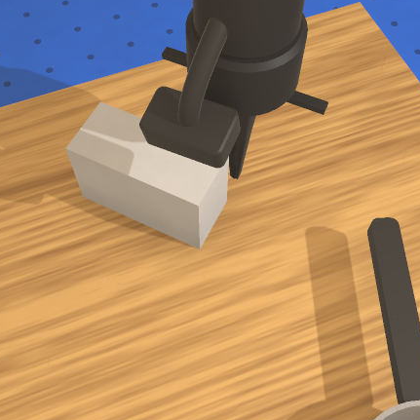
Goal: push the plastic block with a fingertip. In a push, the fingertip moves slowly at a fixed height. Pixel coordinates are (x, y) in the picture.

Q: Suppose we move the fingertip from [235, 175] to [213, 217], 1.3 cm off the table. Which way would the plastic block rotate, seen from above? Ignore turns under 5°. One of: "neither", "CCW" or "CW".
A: CW
